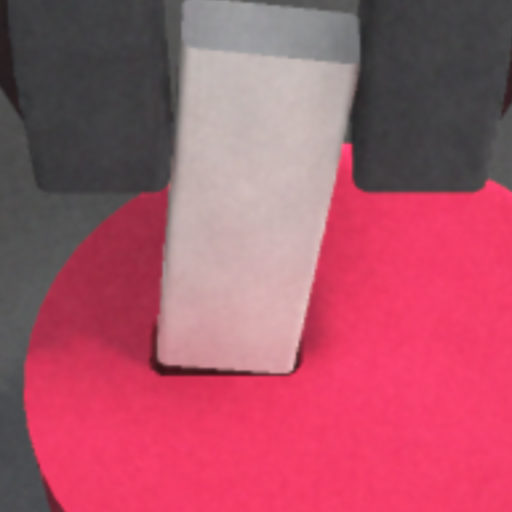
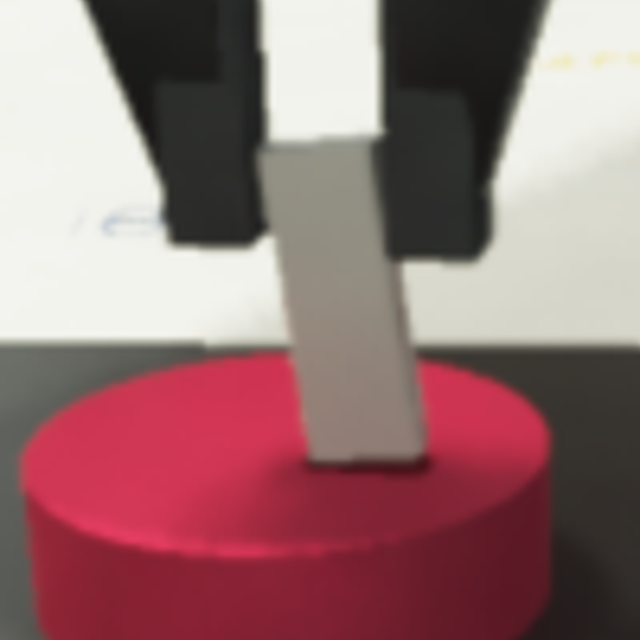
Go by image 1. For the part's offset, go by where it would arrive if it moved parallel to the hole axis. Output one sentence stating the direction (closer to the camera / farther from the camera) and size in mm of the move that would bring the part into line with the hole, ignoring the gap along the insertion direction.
Move it 1 mm farther from the camera.

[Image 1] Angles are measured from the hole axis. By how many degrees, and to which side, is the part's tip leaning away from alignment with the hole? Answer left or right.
7 degrees, left

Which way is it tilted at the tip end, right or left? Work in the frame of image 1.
left

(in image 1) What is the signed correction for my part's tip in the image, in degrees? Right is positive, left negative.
7°
